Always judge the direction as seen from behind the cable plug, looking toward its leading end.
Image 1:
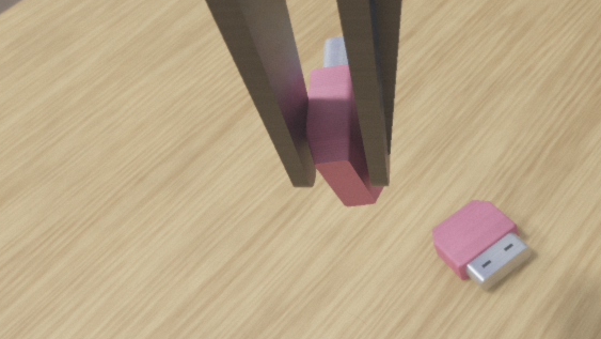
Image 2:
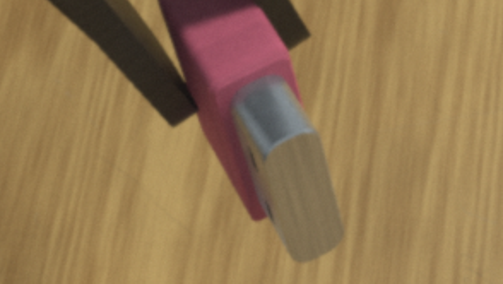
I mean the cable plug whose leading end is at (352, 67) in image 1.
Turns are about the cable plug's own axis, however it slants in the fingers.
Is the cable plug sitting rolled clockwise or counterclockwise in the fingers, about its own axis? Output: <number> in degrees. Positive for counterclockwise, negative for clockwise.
12
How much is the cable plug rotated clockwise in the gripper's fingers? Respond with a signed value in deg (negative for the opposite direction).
-12
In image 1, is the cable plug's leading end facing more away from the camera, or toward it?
away
